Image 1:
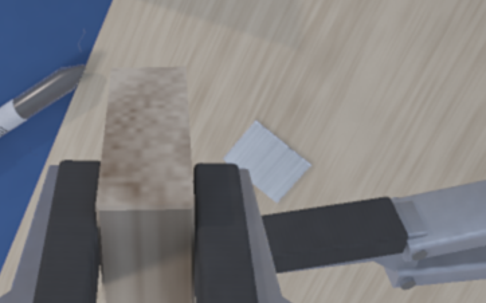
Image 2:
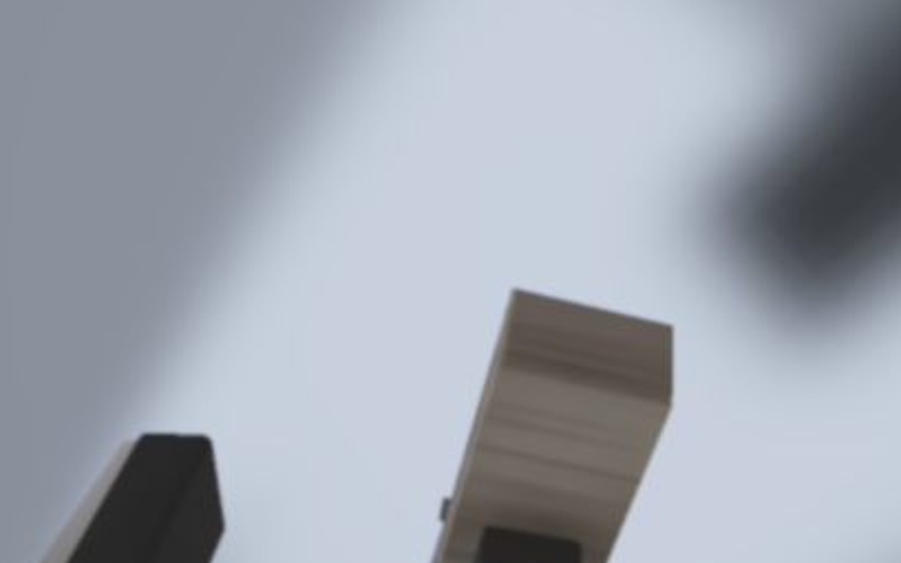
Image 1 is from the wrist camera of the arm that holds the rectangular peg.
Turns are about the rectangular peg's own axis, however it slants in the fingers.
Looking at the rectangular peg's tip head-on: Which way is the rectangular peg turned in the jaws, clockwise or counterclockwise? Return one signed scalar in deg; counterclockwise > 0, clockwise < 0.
-3
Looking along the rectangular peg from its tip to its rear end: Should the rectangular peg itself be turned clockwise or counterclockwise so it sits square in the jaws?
counterclockwise
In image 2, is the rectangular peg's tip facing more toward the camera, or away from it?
toward
